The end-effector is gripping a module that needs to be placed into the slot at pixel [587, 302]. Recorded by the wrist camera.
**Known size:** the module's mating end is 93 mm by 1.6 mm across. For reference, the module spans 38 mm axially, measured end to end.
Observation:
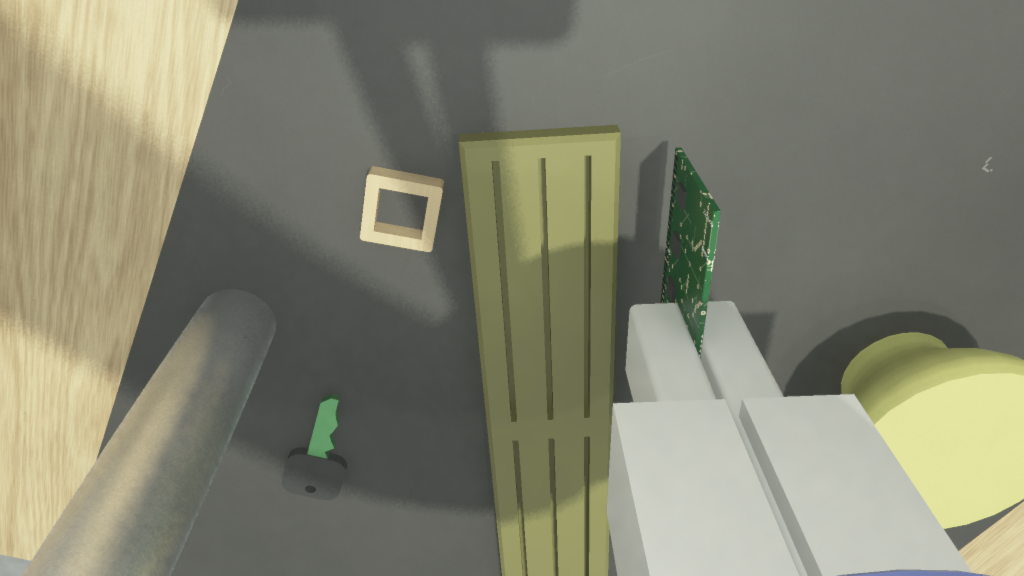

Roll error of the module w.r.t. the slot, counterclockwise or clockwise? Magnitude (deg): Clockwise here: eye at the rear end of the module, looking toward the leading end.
Clockwise, 1°
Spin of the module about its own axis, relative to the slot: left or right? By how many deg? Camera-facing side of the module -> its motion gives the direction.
Right, 1°
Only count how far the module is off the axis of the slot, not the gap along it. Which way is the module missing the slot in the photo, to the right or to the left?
It's missing it to the right.
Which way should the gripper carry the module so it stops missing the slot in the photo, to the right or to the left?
It should carry it to the left.
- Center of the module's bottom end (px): [663, 295]
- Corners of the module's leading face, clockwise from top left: [674, 155], [680, 155], [654, 407], [650, 407]
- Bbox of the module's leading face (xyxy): [650, 155, 680, 407]
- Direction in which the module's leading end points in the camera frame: [-0.02, -0.53, 0.85]
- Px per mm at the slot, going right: 3.3
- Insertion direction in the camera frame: [-0.02, -0.53, 0.85]
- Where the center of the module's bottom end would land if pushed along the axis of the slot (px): [662, 293]
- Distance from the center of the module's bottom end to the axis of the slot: 22.7 mm
